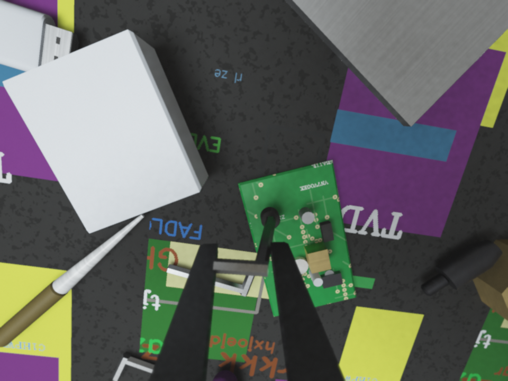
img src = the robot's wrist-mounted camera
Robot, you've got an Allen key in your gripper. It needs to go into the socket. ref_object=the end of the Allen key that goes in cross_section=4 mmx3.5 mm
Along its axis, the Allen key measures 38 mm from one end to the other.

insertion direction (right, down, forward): [-0.04, -0.25, 0.97]
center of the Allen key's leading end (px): [270, 220]
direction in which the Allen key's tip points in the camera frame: [0.14, -0.25, 0.96]
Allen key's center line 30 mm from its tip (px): [262, 258]
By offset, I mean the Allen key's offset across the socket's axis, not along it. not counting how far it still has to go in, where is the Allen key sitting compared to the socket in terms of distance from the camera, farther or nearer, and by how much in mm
nearer, 1.0 mm
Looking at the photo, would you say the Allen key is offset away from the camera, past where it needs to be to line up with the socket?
No
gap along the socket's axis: 2.2 mm
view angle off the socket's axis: 22°
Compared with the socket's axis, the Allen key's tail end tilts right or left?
left
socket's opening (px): [270, 220]
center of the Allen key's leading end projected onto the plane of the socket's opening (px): [270, 218]
